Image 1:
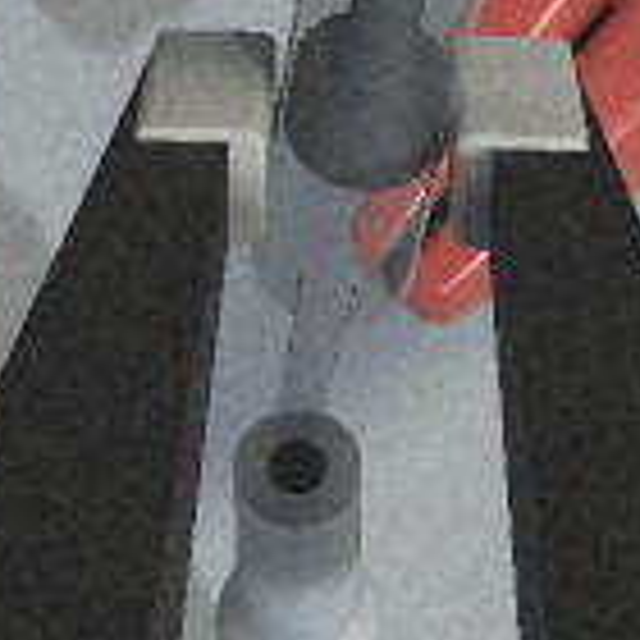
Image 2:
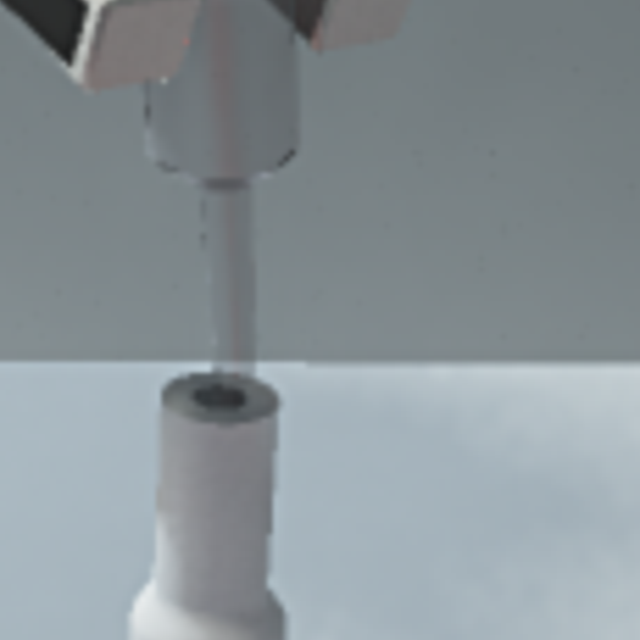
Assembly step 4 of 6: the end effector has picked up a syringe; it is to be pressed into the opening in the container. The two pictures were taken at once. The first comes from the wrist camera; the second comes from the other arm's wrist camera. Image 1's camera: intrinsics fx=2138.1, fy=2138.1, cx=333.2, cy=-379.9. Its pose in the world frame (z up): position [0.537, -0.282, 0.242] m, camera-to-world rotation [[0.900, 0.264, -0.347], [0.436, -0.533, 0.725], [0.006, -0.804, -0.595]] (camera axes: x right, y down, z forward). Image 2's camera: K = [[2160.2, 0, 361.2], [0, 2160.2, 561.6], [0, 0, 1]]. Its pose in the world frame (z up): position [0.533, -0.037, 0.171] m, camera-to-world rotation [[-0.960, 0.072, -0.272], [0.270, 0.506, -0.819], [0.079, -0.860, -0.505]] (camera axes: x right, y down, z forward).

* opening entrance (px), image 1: (297, 466)
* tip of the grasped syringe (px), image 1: (298, 420)
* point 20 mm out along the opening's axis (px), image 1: (296, 310)
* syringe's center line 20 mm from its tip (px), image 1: (332, 260)
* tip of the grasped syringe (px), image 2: (236, 371)
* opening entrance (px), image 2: (220, 397)
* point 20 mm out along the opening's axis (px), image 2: (231, 173)
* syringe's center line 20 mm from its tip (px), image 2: (223, 150)
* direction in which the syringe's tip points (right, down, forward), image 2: [0.01, 0.81, 0.58]
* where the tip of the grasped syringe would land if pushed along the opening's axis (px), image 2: (234, 406)
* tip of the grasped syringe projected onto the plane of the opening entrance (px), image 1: (298, 444)
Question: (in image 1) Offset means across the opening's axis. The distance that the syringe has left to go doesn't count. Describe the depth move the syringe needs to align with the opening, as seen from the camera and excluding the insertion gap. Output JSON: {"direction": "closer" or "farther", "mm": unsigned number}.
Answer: {"direction": "closer", "mm": 1.9}
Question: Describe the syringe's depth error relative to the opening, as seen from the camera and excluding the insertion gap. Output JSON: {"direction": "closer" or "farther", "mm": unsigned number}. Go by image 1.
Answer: {"direction": "farther", "mm": 1.9}
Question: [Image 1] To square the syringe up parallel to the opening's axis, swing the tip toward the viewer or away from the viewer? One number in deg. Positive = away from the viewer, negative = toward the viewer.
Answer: 0
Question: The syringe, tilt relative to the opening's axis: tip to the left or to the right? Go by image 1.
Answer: left
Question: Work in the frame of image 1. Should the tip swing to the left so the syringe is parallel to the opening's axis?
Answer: no
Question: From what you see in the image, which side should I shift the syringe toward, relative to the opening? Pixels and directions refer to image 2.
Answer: The left
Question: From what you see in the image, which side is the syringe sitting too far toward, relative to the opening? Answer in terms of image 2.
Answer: The right
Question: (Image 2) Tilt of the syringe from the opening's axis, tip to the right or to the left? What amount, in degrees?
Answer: 5° right
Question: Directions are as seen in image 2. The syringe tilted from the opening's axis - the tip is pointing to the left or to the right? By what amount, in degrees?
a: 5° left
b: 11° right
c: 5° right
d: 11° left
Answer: c
